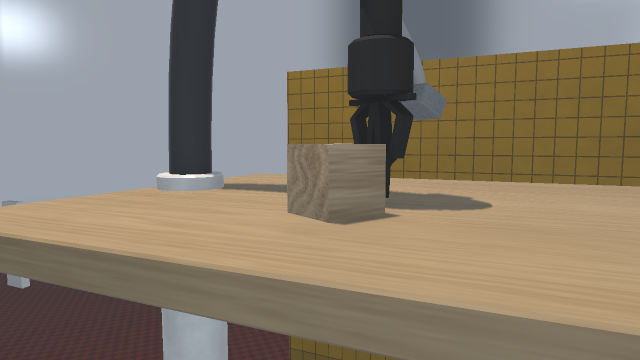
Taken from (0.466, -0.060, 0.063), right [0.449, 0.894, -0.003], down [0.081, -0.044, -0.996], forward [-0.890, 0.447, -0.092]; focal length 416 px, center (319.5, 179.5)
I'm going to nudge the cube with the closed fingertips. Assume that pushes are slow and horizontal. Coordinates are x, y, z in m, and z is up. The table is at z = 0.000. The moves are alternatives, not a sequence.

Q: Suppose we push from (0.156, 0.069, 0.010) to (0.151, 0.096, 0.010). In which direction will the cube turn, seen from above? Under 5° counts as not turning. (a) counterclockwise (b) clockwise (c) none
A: c

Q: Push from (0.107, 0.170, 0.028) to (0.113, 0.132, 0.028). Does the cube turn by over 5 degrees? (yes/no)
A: yes

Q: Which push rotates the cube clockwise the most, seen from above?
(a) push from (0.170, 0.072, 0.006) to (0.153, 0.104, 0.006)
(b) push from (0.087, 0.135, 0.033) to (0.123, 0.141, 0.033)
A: (b)

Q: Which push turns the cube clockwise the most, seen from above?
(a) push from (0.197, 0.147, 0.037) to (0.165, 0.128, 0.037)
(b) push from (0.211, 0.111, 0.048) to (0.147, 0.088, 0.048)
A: (b)
